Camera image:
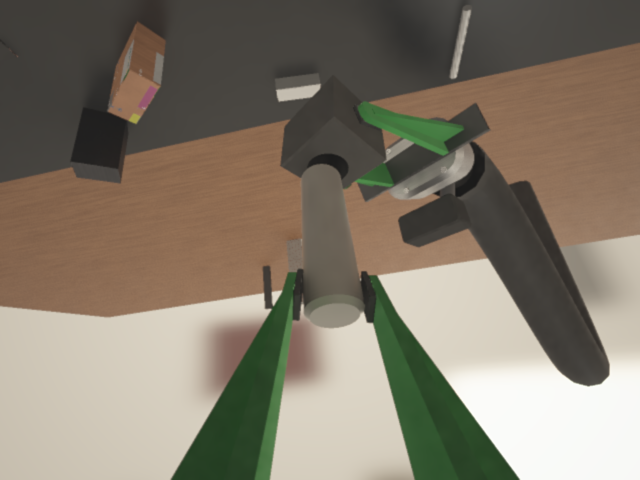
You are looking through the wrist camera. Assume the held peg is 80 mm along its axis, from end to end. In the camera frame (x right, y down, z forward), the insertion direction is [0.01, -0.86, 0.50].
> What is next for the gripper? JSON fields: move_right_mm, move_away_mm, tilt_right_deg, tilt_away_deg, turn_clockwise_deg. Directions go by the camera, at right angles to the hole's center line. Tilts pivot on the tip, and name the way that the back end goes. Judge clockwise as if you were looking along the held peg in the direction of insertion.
{"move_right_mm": 3.8, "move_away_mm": -3.2, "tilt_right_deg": -4, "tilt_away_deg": 13, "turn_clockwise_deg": 0}
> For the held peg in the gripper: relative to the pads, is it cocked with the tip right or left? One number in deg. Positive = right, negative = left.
-4.5
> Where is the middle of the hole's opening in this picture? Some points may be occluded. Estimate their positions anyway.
x=327, y=169
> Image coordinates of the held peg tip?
x=320, y=179
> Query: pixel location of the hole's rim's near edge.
x=328, y=153
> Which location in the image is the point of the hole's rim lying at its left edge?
x=306, y=169
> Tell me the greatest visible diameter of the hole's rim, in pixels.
42 px
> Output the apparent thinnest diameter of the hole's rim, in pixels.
30 px
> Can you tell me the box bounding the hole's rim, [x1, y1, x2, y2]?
[306, 153, 348, 183]
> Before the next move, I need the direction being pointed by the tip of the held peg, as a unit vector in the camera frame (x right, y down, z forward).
[-0.06, -0.73, 0.68]
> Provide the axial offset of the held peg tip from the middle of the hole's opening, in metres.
0.0042 m
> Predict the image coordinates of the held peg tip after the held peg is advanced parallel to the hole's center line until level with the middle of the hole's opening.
x=320, y=173
